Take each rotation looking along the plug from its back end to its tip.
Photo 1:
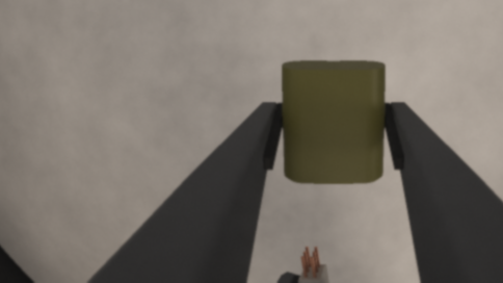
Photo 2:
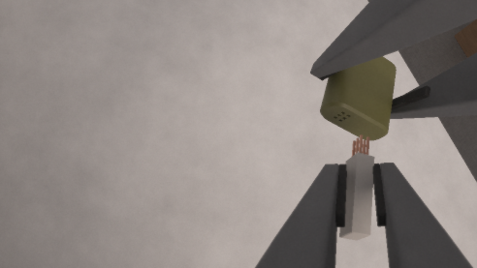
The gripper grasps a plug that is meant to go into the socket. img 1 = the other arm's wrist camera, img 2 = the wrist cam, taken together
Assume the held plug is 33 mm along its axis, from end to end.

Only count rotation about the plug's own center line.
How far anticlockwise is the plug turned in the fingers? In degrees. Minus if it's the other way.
-28

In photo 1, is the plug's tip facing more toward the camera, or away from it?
Toward

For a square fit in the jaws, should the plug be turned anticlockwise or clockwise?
Anticlockwise
